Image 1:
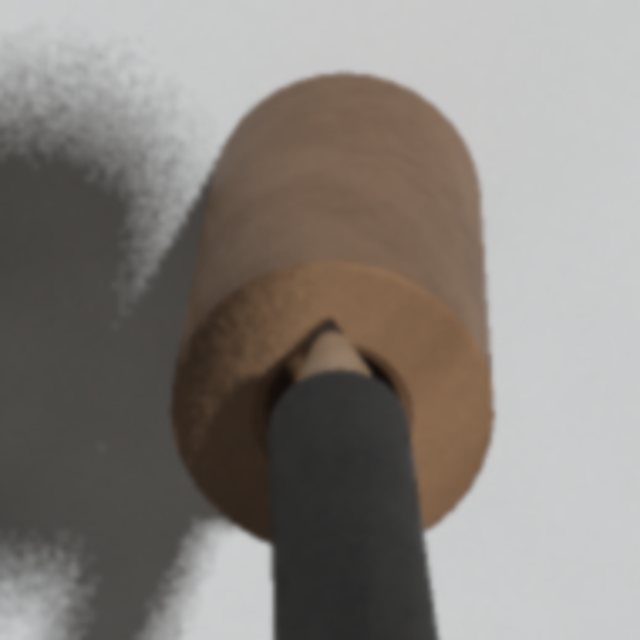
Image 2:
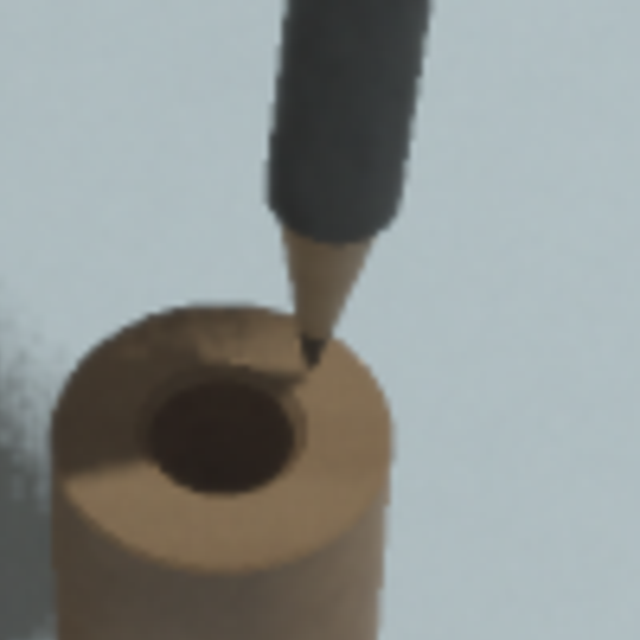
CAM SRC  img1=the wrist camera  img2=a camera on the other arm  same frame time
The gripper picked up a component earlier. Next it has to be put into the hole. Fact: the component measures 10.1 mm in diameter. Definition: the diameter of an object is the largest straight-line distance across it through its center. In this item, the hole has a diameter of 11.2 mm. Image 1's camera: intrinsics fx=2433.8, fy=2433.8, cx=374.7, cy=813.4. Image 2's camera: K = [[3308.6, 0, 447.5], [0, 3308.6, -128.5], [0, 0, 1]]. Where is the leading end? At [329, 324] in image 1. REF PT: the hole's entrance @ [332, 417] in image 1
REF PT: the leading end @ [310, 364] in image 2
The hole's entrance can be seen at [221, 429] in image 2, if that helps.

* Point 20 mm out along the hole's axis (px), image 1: [324, 533]
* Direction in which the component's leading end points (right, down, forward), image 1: [-0.05, -0.56, 0.83]
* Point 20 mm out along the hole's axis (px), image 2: [225, 253]
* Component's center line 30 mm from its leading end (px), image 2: [345, 103]
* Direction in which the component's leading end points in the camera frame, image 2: [-0.11, 0.72, 0.68]
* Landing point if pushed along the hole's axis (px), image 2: [310, 376]
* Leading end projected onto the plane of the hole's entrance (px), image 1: [330, 317]
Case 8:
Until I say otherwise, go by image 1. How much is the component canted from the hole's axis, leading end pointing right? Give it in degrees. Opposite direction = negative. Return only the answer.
-3
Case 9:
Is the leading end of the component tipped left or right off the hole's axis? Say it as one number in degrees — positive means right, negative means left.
-3
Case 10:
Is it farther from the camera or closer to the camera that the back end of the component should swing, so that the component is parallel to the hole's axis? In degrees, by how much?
Farther, 1°
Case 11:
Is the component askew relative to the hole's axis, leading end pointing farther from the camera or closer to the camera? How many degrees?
Farther, 1°
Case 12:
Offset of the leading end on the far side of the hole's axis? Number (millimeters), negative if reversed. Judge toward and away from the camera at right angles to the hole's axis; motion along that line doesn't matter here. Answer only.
-8.6
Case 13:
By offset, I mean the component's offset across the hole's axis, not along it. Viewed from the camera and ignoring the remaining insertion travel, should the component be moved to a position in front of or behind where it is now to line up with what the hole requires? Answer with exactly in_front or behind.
behind
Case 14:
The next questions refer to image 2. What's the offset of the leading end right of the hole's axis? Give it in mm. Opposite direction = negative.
6.6
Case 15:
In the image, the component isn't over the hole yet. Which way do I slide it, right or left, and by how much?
Left, 6.6 mm
